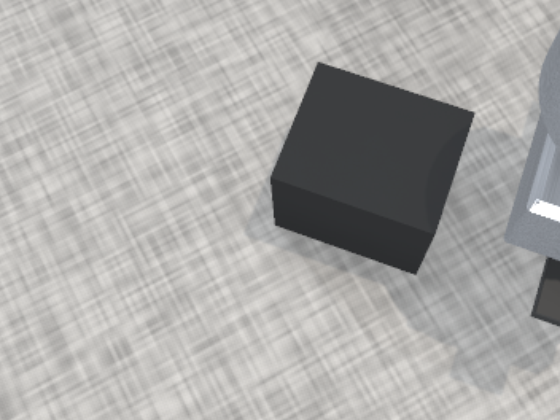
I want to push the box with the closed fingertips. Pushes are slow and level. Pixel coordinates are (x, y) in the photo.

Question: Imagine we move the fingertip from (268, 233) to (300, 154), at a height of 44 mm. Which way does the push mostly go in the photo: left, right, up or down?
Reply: up

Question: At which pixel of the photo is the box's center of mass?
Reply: (368, 172)

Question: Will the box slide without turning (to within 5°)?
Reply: No.
